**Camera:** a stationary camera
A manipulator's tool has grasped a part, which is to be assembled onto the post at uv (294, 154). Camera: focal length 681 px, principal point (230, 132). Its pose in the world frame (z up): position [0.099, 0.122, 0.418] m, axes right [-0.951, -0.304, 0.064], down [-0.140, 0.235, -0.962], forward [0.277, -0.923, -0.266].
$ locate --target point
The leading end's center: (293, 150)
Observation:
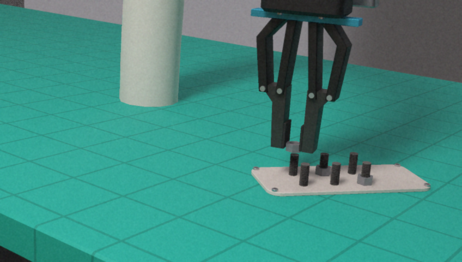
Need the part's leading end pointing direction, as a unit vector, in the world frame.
[0.00, 0.00, -1.00]

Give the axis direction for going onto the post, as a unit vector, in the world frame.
[0.00, 0.00, -1.00]
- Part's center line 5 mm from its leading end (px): (294, 145)
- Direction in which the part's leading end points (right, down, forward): [-0.06, 0.96, 0.27]
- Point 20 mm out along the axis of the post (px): (296, 132)
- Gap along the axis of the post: 6.0 mm
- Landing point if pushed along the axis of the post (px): (293, 157)
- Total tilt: 0°
